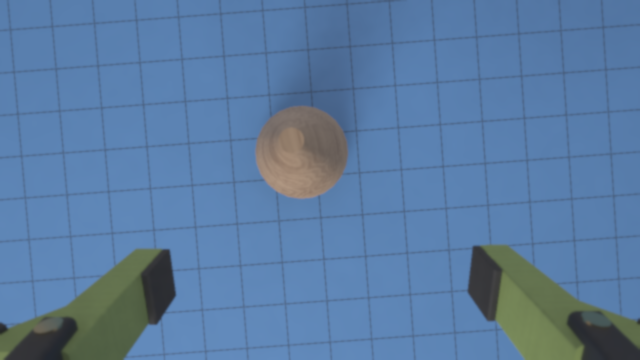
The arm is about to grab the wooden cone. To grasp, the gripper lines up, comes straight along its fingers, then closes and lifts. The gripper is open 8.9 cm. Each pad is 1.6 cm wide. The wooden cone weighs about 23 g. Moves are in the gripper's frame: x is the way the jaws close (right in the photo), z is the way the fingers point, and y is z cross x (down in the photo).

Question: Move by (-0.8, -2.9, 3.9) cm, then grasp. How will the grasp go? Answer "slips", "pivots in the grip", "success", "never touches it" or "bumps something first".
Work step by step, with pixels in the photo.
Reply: Open fingertips: (185, 152) and (415, 149)
Their height above the table: 3.6 cm
Way in: clear.
The fingers overlap it by 2.5 cm from their tips.
Width at the pads: 2.2 cm
Once gripped, the pads press on it about 15° from head-on.
Weight: about 23 g
Center of mass: (299, 149)
The pads can hold that.
Answer: success

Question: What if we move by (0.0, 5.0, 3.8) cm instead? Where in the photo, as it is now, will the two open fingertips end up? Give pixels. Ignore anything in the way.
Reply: (221, 327) and (422, 324)

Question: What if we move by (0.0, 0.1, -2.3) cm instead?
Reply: (137, 325) and (506, 321)

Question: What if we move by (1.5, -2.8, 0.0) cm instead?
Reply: (215, 183) and (533, 179)
